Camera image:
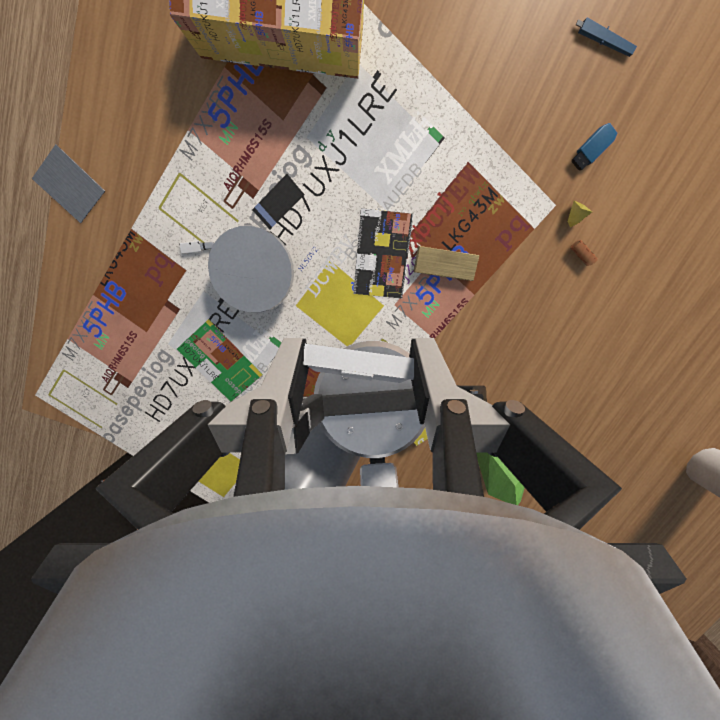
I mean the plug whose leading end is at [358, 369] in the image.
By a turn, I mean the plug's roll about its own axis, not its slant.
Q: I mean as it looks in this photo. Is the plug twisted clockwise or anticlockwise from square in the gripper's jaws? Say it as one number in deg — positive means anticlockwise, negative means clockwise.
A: -8
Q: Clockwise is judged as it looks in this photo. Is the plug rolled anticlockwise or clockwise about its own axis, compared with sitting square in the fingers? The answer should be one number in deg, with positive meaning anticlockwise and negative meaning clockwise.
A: -8
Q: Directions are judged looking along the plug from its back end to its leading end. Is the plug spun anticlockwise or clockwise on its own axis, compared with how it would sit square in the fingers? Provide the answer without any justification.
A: clockwise
